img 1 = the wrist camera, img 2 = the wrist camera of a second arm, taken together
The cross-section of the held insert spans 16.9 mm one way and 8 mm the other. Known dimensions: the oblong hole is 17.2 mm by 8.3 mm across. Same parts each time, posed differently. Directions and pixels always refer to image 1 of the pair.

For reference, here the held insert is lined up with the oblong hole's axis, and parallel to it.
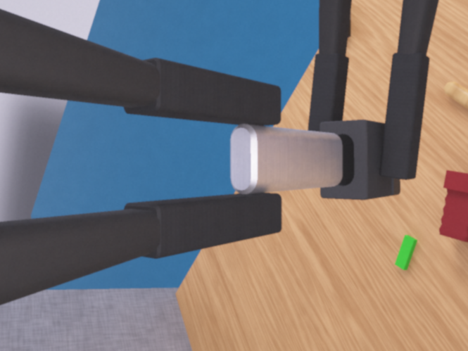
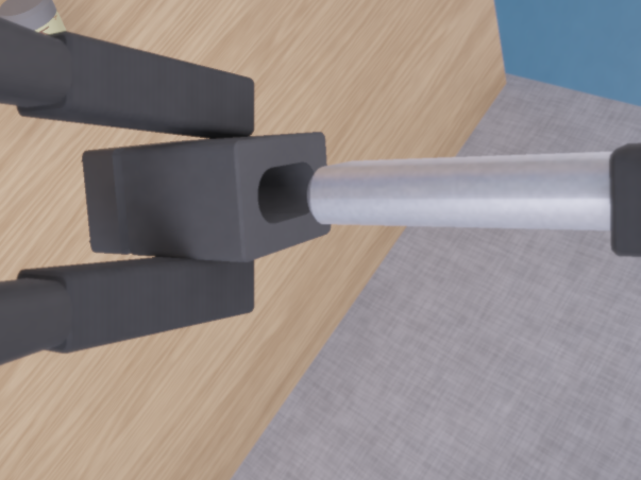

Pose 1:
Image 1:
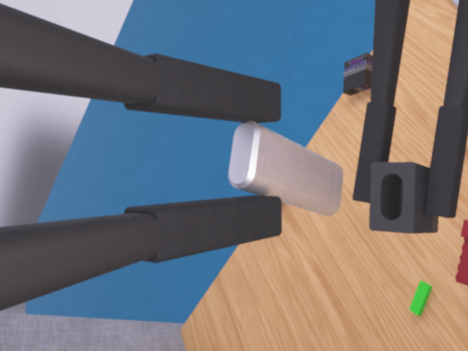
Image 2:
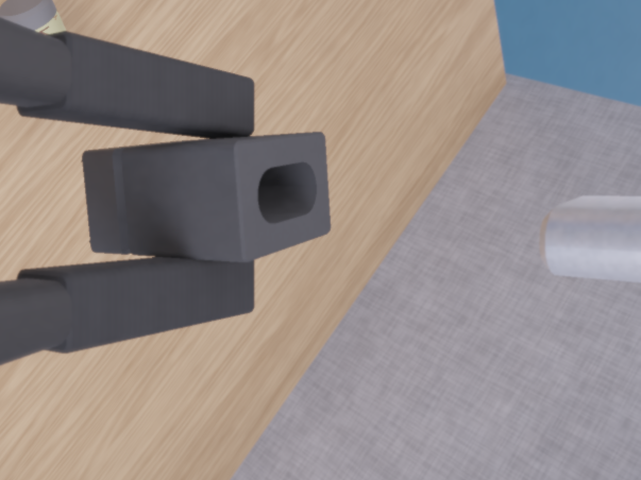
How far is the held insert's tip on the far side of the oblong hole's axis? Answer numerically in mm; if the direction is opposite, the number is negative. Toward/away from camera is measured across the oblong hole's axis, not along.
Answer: 5.2

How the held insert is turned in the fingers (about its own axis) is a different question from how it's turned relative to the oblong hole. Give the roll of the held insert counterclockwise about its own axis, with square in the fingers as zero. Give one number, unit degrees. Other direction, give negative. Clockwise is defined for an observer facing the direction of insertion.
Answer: 0
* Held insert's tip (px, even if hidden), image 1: [331, 189]

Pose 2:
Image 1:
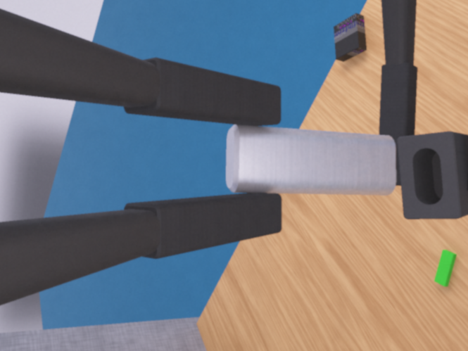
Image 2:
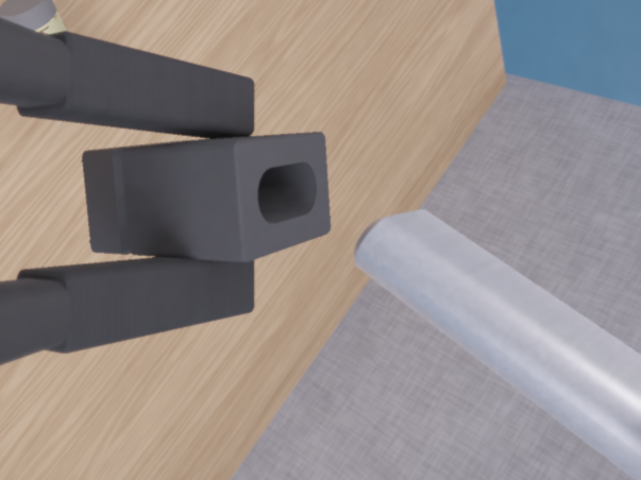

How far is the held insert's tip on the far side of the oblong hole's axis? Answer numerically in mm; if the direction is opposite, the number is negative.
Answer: 5.3

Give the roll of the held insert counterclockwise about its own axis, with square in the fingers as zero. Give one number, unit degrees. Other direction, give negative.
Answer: 3
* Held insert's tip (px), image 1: [389, 165]
